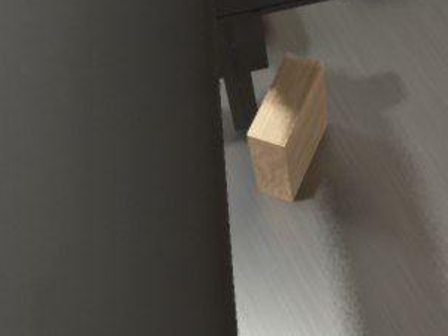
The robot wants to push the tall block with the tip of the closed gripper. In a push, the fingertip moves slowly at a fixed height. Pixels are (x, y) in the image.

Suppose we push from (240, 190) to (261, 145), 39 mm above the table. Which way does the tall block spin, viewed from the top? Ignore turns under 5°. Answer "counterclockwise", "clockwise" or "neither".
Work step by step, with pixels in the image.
In the image, it goes mostly up.
The center of mass is at (289, 128).
The push's line passes left of the center of mass.
Pushing up, left of the center of mass, turns it clockwise.
Answer: clockwise
